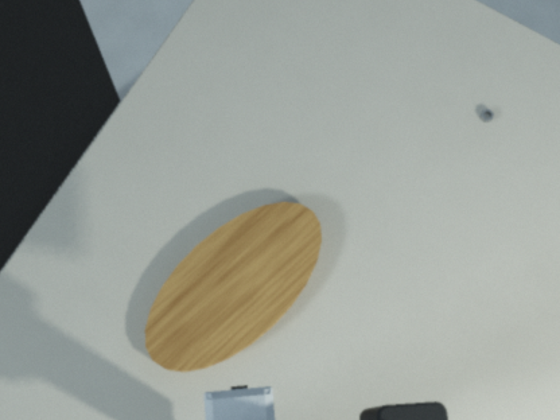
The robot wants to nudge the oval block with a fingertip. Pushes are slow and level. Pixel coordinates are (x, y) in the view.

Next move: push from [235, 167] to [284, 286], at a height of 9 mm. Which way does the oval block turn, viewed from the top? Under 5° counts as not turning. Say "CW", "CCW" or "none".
CW
